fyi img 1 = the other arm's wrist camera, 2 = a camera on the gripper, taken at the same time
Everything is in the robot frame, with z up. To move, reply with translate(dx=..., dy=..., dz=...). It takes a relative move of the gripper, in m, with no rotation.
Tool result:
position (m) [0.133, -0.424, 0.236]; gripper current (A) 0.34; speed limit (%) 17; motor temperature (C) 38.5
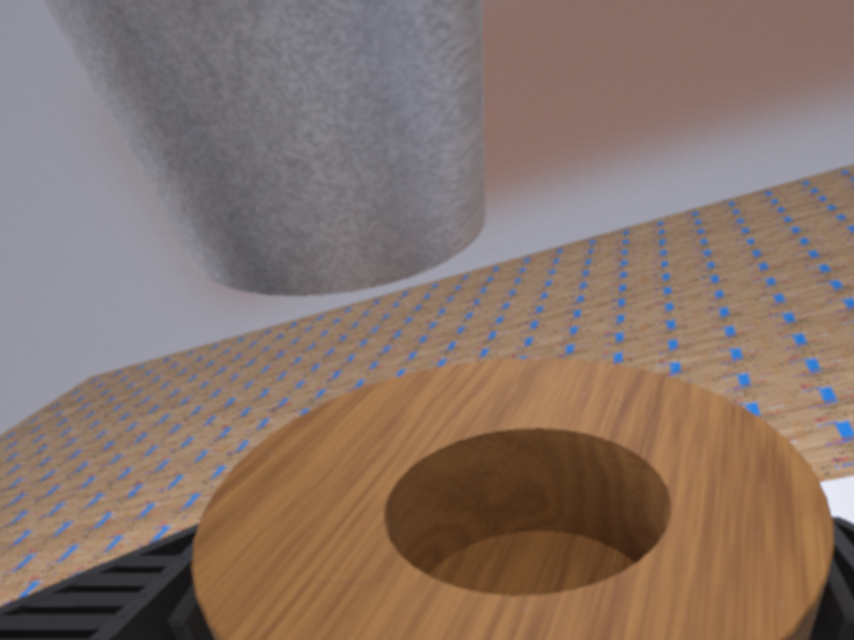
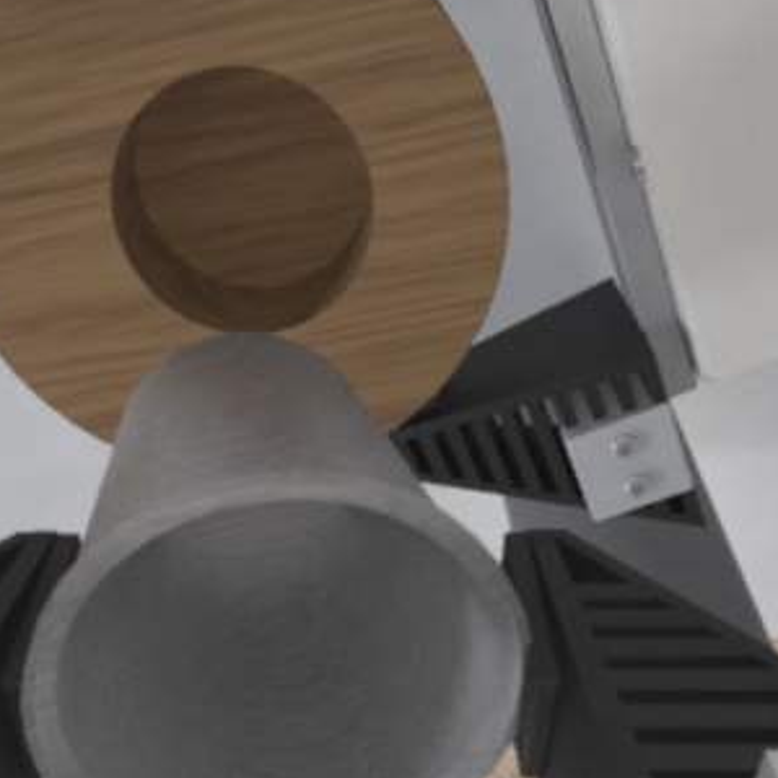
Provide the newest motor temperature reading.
38.5 C
